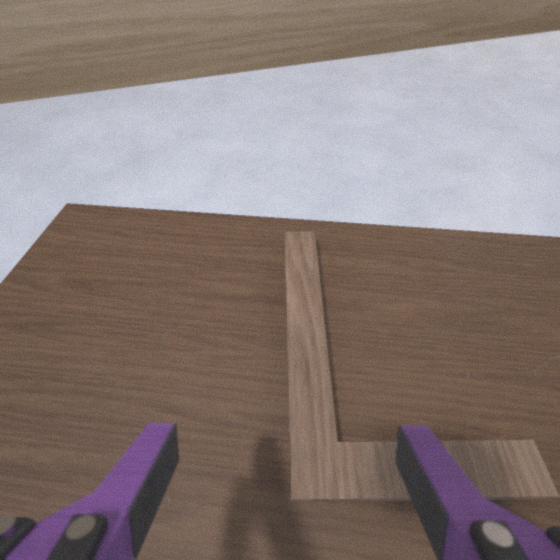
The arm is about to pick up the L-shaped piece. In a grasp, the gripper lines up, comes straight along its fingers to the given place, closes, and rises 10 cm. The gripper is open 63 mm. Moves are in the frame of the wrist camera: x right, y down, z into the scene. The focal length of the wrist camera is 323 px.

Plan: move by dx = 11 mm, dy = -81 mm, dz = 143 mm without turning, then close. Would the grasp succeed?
Yes

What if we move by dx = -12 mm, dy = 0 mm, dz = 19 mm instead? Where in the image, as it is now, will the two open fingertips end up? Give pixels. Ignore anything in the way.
(161, 414) and (342, 416)

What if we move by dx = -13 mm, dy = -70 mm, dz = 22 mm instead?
(162, 215) and (338, 215)

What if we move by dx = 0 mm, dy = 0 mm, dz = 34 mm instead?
(205, 399) and (365, 400)

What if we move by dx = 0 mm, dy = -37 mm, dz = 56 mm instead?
(217, 301) and (353, 301)
